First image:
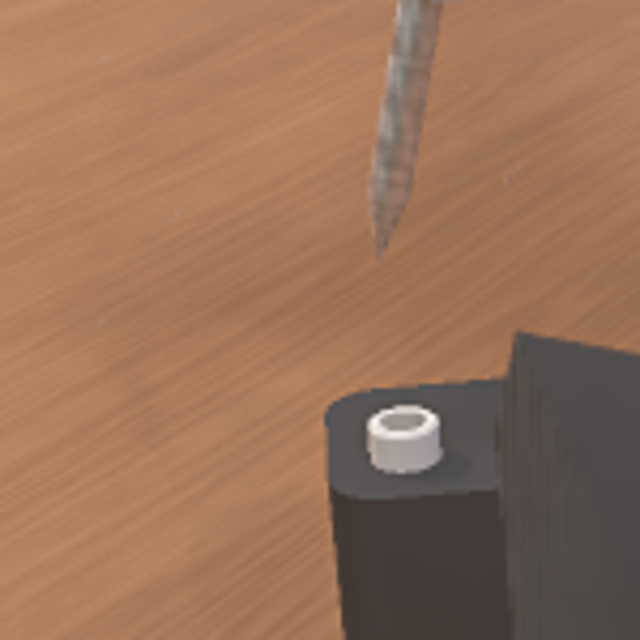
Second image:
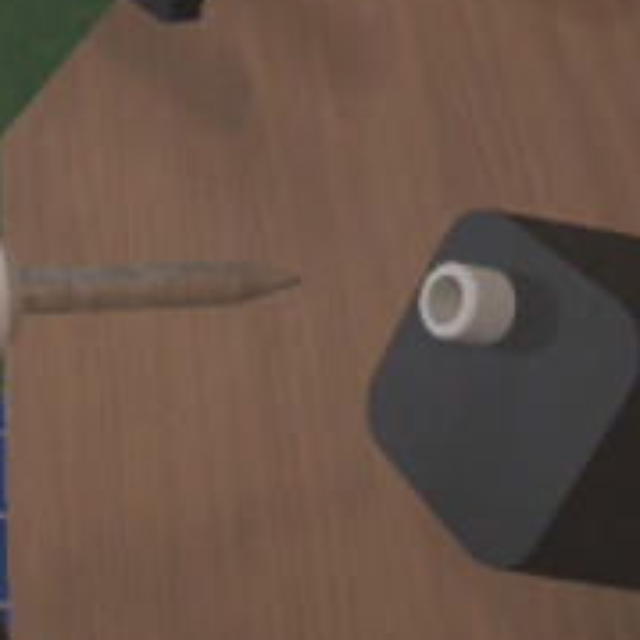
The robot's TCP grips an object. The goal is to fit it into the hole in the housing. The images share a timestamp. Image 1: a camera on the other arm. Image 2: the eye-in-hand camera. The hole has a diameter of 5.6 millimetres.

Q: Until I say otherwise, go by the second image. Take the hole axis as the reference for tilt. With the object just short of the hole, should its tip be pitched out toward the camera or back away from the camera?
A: Back away from the camera
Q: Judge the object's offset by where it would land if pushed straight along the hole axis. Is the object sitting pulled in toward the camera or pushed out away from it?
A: Pulled in toward the camera, 4.3 mm.
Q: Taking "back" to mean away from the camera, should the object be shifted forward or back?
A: back
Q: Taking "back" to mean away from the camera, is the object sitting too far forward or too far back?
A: too far forward
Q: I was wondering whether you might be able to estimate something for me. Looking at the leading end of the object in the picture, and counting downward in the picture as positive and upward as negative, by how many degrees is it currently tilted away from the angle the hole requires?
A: -13°
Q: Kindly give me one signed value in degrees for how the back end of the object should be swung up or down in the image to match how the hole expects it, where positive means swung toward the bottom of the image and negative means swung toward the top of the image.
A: -13°
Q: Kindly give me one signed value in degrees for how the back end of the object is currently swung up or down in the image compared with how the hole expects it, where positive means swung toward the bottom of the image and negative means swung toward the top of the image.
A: +13°
